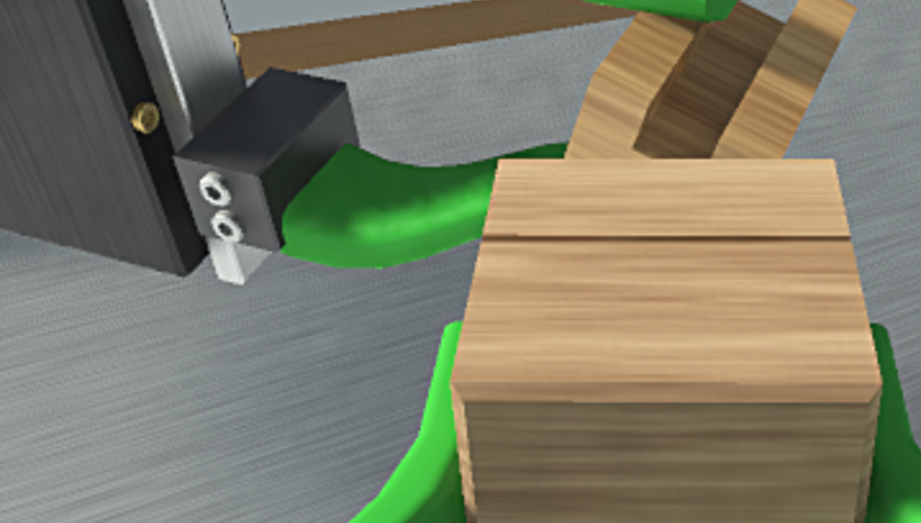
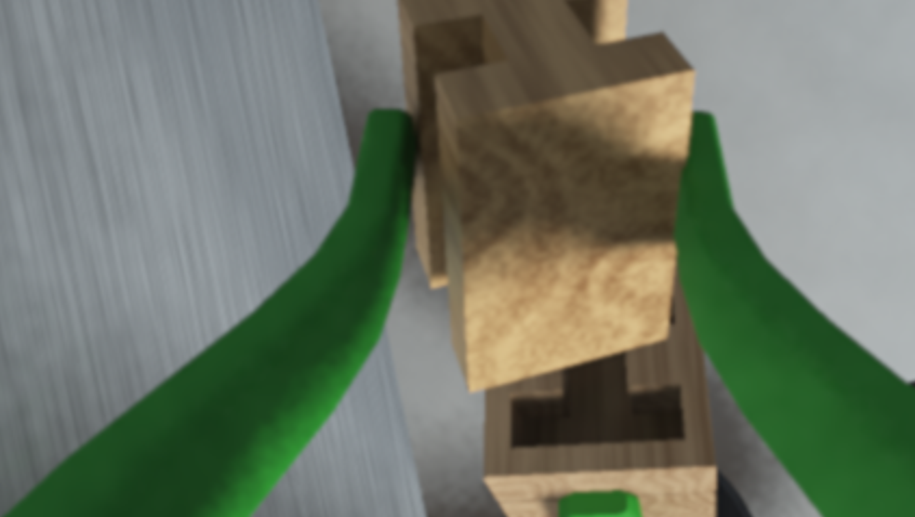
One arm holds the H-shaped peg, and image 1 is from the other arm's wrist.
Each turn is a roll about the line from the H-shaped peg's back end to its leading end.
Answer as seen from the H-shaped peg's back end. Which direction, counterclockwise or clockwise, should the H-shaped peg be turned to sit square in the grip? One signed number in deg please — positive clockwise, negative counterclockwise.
20

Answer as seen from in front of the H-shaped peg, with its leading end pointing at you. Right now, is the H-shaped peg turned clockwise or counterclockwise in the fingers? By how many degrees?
clockwise, 20 degrees

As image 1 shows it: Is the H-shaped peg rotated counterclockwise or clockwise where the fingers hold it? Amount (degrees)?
clockwise, 20 degrees

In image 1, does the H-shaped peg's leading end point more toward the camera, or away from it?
toward

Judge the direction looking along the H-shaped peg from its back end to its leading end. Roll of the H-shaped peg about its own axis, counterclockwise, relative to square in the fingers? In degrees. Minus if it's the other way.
20
